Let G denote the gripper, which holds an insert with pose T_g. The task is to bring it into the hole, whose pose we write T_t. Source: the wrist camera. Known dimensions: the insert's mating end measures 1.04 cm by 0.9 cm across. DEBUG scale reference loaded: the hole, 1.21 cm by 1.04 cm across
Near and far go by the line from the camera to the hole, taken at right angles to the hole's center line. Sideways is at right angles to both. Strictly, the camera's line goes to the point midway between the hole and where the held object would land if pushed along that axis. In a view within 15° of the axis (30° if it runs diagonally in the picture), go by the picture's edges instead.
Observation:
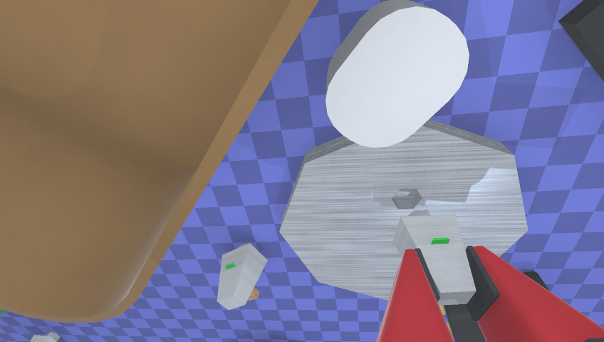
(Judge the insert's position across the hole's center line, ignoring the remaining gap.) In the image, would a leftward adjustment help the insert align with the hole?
Yes
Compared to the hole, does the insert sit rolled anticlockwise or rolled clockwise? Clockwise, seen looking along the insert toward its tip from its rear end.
Clockwise
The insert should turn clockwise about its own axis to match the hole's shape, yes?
No
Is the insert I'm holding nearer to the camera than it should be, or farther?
It's farther than it should be.
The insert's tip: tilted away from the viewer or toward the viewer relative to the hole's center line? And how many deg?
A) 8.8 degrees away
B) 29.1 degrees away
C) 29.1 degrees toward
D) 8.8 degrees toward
D
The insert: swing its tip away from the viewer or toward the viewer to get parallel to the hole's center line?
Away
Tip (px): (417,217)
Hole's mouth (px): (406,199)
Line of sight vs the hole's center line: 41.9 degrees
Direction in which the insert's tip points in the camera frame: [-0.04, -0.64, 0.77]
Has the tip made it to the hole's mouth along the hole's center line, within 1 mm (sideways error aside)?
No
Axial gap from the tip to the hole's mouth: 10 mm
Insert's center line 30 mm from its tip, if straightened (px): (442,289)
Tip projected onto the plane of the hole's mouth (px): (412,201)
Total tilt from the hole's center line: 9.7 degrees
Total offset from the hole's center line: 2 mm
